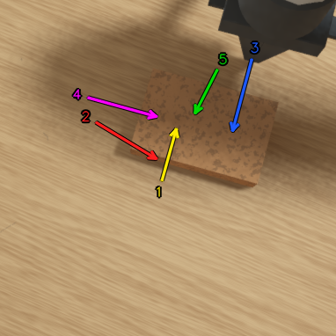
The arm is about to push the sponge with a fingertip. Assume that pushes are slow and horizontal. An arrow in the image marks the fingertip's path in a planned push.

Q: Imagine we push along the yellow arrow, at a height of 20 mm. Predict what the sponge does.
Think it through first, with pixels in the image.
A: The push goes from (162, 180) to (176, 129).
In the image, it goes mostly up.
The center of mass is at (203, 128).
The push's line passes left of the center of mass.
Pushing up, left of the center of mass, turns it clockwise.
Answer: It slides, and turns clockwise by about 15° (seen from above).
